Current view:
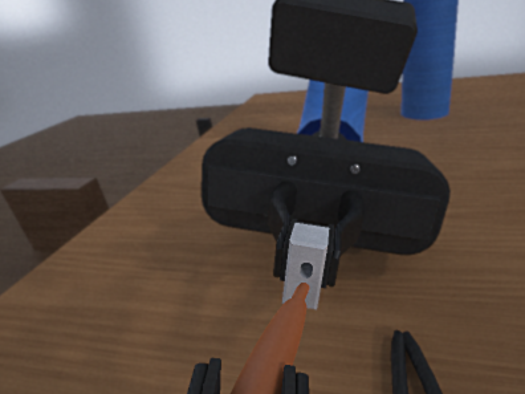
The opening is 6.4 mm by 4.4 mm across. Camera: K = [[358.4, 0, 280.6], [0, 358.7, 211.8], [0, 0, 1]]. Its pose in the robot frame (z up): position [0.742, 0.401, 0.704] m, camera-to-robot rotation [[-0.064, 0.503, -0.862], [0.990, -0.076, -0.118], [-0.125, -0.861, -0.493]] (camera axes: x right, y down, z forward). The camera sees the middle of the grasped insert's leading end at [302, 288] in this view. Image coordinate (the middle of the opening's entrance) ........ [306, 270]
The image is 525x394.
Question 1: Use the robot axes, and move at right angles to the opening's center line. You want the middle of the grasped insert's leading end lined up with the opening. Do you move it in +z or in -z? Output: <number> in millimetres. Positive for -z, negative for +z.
-1.1
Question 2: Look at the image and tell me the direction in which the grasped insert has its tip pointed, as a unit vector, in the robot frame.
[-0.96, 0.24, -0.13]
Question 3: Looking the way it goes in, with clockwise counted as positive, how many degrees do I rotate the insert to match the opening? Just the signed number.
-27
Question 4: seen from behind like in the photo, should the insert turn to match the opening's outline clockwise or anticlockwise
anticlockwise
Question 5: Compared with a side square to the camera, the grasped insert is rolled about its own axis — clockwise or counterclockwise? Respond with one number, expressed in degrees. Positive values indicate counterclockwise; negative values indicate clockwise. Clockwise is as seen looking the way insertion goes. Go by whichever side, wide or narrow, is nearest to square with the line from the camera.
-14
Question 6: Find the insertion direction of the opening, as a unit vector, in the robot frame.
[-0.98, 0.08, -0.16]
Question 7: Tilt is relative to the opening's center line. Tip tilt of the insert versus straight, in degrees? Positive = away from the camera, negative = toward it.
-4°
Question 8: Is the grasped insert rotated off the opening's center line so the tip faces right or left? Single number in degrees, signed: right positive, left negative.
+9
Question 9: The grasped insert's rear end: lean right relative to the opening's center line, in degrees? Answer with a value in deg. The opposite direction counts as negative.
-9
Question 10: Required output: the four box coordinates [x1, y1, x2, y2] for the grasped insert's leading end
[295, 281, 309, 294]
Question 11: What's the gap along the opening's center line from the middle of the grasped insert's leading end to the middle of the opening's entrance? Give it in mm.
9.6 mm
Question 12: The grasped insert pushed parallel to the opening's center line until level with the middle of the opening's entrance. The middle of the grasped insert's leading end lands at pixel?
[305, 273]
